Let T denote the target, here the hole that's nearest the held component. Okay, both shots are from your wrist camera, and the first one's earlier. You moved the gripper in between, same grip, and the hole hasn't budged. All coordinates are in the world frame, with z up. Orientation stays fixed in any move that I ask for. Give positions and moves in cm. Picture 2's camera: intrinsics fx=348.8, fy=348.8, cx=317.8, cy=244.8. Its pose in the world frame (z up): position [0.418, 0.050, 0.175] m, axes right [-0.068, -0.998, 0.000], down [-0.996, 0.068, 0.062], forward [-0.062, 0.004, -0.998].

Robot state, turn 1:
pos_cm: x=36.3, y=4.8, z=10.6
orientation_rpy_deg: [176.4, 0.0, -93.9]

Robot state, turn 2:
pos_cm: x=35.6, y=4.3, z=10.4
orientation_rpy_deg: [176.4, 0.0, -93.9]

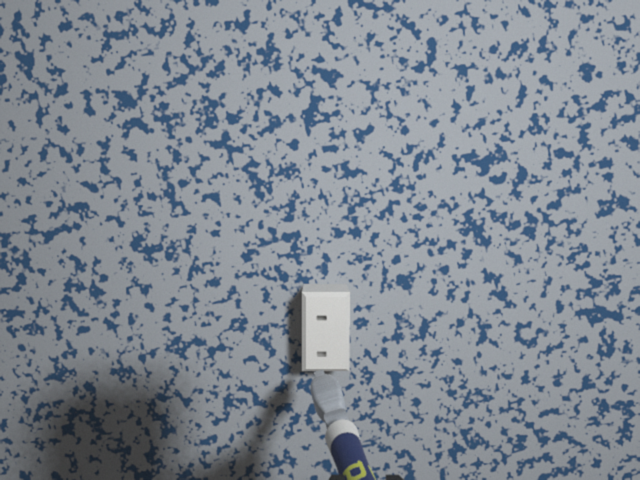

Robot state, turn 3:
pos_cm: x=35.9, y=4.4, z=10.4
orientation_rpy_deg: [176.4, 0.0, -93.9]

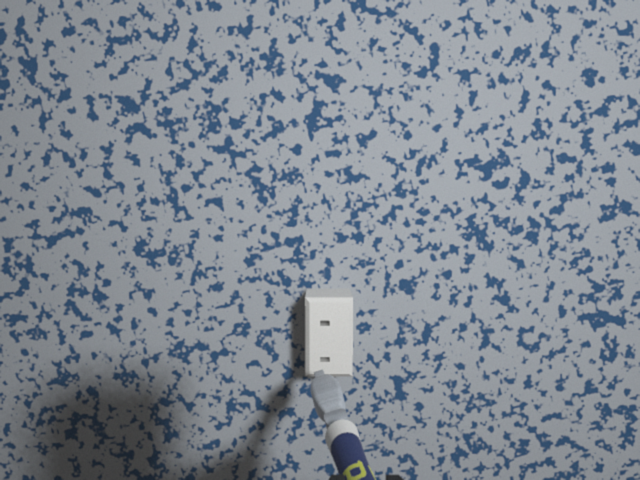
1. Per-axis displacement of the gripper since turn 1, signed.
x=-0.4, y=-0.4, z=-0.2
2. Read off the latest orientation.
[176.4, 0.0, -93.9]
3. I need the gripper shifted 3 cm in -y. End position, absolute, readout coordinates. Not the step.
x=35.9, y=1.4, z=10.4
